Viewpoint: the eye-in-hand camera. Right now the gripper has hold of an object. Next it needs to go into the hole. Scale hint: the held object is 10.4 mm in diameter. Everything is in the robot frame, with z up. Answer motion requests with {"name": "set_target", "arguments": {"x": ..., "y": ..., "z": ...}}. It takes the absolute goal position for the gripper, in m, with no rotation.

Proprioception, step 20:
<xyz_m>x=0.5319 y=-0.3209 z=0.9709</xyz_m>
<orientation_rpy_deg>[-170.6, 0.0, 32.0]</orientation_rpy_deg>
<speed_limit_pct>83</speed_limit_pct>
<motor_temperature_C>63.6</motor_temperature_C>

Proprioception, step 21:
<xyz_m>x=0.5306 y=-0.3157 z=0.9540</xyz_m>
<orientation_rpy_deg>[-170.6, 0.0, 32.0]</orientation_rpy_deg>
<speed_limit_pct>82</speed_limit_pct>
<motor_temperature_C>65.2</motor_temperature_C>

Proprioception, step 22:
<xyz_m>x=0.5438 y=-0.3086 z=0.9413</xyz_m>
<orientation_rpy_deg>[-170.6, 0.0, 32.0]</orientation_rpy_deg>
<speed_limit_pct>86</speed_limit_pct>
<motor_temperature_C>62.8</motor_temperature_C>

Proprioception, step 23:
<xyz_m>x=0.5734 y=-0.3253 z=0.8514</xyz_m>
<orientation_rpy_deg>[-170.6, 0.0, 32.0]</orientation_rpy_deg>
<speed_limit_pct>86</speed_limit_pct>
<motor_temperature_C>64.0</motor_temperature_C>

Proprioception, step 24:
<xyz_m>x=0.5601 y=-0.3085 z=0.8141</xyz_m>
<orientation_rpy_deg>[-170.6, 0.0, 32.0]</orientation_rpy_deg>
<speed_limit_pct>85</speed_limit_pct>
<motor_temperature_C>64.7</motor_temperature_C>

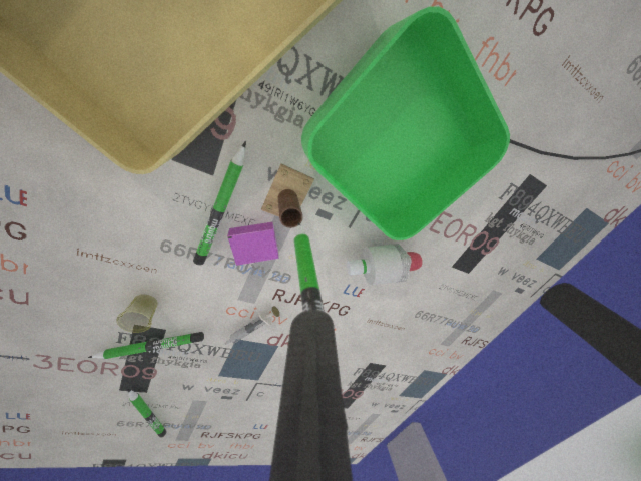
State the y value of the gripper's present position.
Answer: -0.3085 m

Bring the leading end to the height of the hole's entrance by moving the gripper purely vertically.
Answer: {"name": "set_target", "arguments": {"x": 0.5601, "y": -0.3085, "z": 0.8032}}
